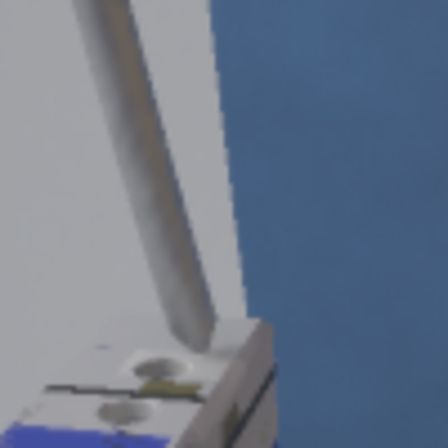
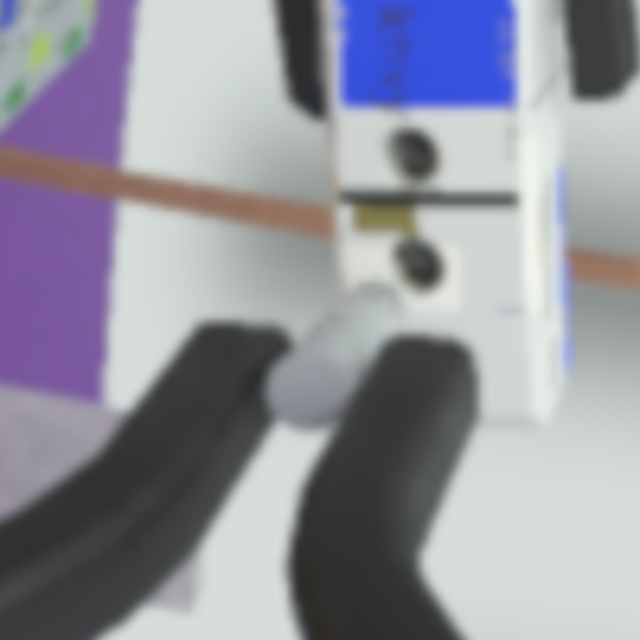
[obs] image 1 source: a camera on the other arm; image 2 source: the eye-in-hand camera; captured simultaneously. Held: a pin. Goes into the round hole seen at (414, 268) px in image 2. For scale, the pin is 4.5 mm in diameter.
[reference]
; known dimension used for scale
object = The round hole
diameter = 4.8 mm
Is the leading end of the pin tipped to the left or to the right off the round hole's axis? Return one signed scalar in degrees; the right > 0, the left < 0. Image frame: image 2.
-8

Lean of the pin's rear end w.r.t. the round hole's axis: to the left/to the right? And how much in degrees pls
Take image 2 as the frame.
Right, 8 deg

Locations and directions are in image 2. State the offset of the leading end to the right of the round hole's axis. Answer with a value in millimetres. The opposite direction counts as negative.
-2.9

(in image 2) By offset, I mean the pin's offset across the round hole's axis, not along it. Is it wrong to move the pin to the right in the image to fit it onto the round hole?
No

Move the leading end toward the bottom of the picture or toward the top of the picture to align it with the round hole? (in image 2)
Up

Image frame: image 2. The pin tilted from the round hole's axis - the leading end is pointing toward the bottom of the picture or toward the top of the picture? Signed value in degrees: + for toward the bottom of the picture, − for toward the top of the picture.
12

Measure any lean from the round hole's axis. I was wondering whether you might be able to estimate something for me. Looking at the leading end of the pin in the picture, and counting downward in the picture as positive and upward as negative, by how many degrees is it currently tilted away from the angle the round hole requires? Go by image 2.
+12°
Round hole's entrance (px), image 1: [161, 367]
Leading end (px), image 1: [200, 348]
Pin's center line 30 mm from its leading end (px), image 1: [110, 37]
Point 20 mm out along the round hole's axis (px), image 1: [145, 148]
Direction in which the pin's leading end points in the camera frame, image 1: [0.14, 0.84, 0.53]
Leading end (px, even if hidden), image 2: [379, 304]
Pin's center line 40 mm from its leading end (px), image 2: [318, 379]
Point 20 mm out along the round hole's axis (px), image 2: [356, 351]
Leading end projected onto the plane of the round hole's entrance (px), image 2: [382, 301]
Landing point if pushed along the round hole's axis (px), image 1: [201, 357]
